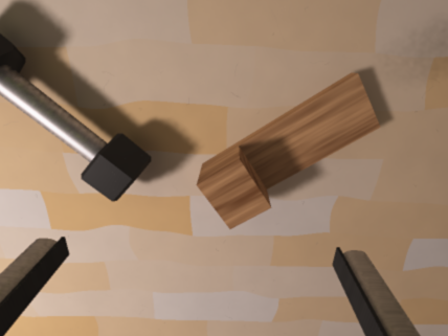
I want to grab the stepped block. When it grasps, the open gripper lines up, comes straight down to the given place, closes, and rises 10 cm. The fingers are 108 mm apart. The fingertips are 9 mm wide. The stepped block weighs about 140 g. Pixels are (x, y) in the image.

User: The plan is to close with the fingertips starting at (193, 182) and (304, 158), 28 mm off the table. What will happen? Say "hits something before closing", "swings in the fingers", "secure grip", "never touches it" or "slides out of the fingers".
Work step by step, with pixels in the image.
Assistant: Way in: clear.
The fingers overlap it by 25 mm from their tips.
Width at the pads: 49 mm
Once gripped, the pads press on it about 15° from head-on.
Weight: about 140 g
Center of mass: (265, 162), 37 mm horizontally from the middle of where it's gripped
The pads can hold that.
Answer: secure grip
